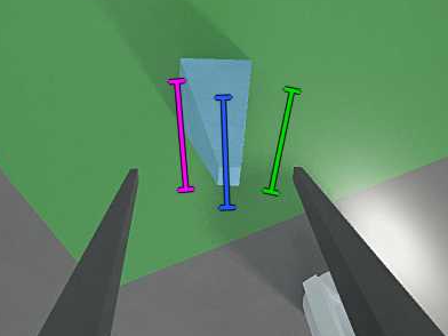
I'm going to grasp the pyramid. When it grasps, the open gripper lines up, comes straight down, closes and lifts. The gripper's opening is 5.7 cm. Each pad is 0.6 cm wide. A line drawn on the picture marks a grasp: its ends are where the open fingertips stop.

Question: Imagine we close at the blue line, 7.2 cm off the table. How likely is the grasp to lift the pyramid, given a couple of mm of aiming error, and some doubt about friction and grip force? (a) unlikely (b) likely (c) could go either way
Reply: b
